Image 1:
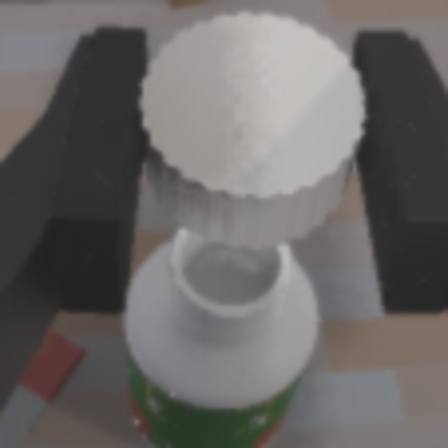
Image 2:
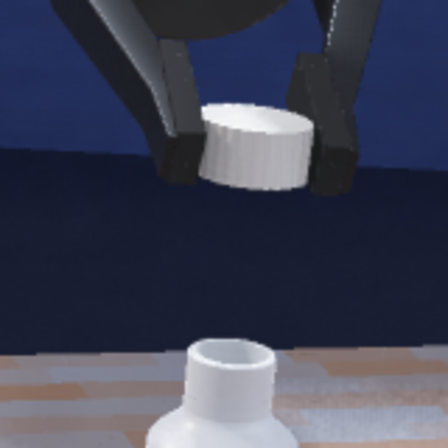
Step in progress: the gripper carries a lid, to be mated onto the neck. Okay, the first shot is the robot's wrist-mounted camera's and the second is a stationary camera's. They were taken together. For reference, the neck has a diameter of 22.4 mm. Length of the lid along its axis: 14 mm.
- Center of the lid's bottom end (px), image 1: x=247, y=156
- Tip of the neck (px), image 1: x=230, y=260
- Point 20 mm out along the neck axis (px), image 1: x=239, y=206
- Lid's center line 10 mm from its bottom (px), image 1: x=251, y=116
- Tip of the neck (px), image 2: x=232, y=352
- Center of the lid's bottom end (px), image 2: x=248, y=174
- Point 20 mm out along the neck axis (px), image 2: x=240, y=276
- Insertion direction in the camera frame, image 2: [-0.07, 0.90, 0.43]
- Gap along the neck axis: 44.6 mm
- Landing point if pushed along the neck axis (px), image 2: x=230, y=344
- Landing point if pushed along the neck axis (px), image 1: x=226, y=289

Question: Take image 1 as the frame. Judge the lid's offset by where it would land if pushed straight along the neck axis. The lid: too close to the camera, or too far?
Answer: Too close

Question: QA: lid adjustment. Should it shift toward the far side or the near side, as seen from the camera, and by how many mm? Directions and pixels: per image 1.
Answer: Far side, 6.0 mm

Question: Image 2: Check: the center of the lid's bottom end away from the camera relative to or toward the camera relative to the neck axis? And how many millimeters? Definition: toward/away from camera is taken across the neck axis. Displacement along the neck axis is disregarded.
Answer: Away, 5.9 mm

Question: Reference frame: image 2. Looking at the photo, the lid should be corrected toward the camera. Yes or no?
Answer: Yes
